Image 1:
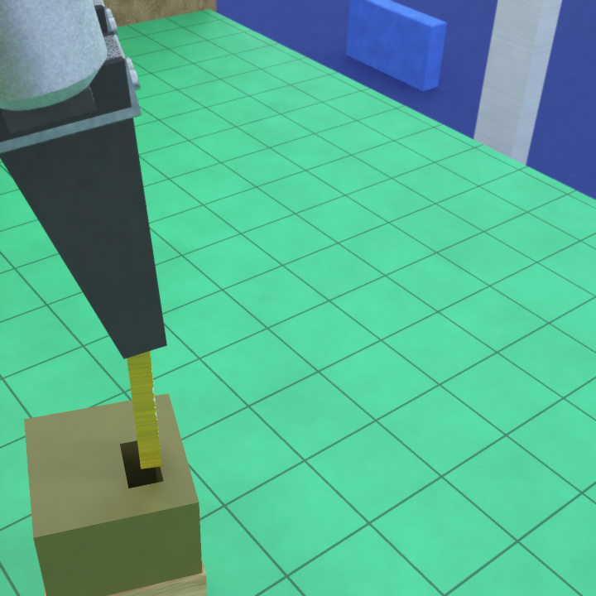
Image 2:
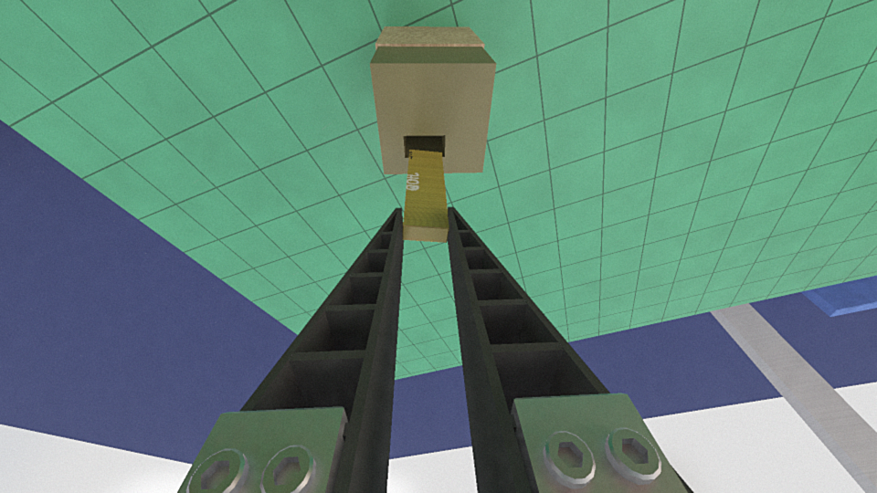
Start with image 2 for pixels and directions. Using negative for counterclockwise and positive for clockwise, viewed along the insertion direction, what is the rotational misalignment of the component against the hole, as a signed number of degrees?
+6°
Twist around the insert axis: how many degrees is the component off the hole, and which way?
6°, clockwise
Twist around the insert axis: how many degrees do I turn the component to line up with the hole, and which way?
6°, counterclockwise
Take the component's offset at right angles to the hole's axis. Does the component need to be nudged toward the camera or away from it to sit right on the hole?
Toward it
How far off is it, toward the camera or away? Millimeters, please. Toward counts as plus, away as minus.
-4 mm
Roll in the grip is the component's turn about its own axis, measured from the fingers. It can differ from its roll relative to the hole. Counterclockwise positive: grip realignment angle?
+6°
